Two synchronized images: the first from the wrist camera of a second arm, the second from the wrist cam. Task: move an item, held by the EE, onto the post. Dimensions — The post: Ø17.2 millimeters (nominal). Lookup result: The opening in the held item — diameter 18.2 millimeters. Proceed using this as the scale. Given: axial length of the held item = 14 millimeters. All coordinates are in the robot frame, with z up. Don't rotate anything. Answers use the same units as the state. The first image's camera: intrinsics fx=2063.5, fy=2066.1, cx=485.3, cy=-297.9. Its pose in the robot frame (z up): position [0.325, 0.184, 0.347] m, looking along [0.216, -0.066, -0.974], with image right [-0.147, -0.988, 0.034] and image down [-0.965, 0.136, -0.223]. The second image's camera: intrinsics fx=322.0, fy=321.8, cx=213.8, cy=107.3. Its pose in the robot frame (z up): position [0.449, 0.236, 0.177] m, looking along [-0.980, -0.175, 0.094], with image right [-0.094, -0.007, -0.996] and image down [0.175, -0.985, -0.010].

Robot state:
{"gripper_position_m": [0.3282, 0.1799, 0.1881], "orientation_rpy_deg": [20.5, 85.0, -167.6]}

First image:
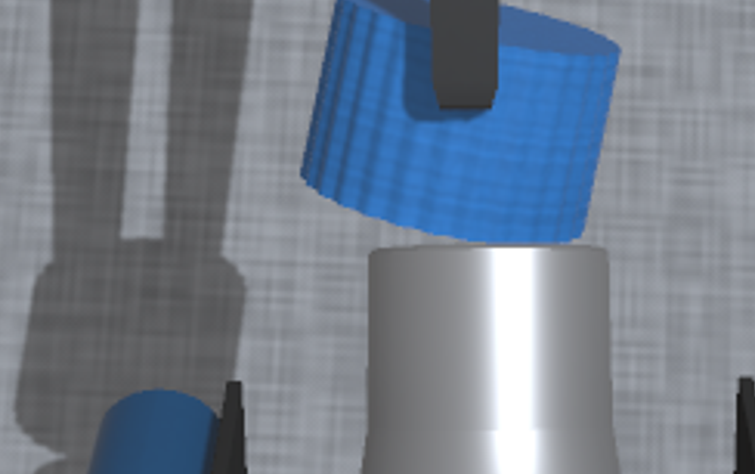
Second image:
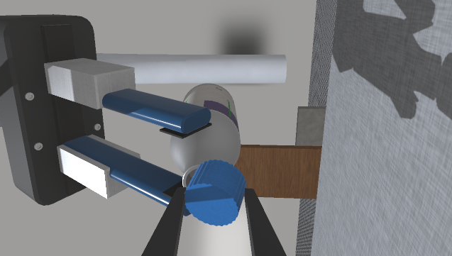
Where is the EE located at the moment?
[0.3282, 0.1799, 0.1881]
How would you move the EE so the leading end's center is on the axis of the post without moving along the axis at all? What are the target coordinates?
[0.3284, 0.1766, 0.1961]
